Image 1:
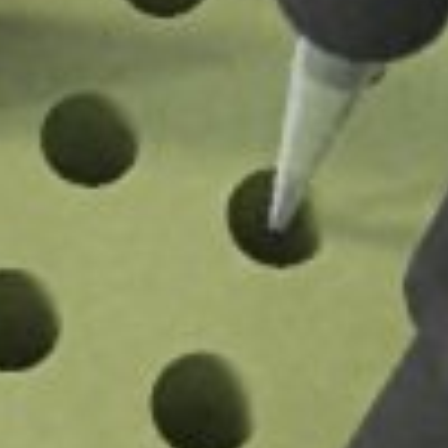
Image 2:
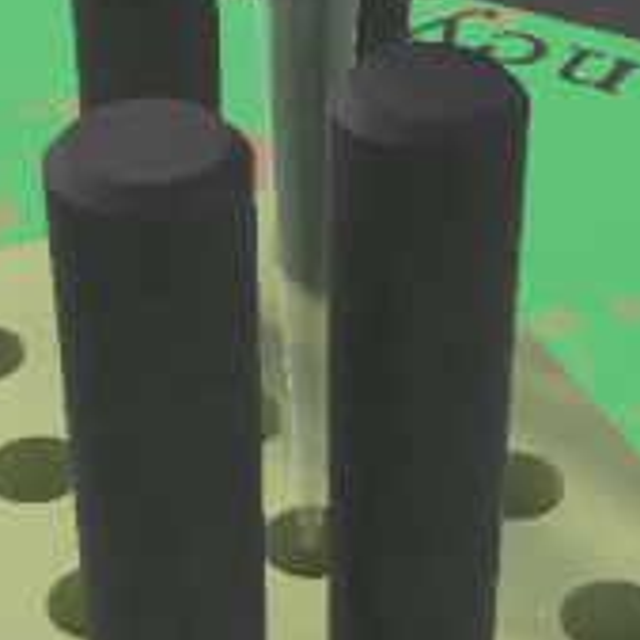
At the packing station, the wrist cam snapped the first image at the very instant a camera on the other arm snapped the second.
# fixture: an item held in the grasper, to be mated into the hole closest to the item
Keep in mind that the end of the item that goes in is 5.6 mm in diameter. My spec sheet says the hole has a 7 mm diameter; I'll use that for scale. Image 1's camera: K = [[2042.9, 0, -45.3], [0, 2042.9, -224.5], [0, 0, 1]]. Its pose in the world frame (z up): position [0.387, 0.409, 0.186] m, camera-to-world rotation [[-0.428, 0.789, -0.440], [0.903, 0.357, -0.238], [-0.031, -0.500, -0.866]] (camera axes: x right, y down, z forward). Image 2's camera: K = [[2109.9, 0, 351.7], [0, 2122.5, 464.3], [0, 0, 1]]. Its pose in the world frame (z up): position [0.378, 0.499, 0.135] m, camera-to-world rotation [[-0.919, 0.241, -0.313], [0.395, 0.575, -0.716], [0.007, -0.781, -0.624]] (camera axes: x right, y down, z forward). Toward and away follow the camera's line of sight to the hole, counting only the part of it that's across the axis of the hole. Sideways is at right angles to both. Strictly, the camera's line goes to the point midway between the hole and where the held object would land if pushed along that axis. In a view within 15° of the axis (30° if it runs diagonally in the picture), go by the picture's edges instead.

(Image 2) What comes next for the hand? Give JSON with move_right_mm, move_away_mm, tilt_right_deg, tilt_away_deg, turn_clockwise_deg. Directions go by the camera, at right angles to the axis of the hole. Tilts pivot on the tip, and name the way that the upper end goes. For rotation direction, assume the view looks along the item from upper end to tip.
{"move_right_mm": 0.3, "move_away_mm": 0.3, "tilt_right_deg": 0, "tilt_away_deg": 0, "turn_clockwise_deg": 0}
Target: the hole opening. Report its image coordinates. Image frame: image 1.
[277, 217]
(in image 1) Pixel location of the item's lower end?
[278, 222]
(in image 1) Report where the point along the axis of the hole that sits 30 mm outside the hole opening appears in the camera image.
[334, 48]
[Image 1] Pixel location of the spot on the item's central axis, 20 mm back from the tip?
[314, 118]
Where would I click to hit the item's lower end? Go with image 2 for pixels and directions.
[310, 542]
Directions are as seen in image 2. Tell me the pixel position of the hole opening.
[314, 541]
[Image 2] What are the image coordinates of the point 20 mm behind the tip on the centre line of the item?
[308, 271]
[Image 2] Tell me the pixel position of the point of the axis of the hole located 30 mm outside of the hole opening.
[312, 112]
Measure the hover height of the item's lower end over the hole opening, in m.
0.0002 m
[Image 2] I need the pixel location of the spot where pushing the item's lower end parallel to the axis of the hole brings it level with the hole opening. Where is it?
[310, 544]
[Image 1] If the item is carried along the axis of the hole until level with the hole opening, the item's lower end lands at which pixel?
[277, 223]
